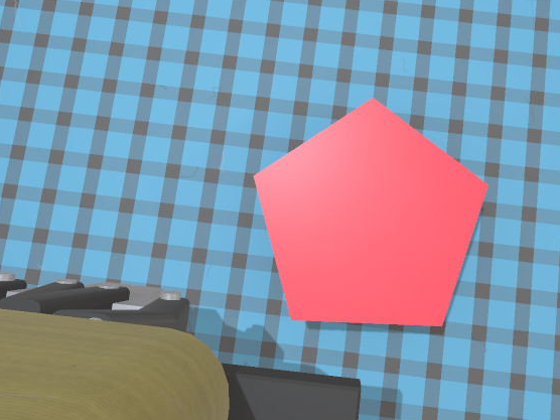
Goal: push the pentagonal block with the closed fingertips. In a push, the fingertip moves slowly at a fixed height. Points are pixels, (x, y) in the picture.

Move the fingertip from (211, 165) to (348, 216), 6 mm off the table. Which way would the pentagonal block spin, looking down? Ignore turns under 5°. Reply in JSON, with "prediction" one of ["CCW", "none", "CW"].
{"prediction": "none"}
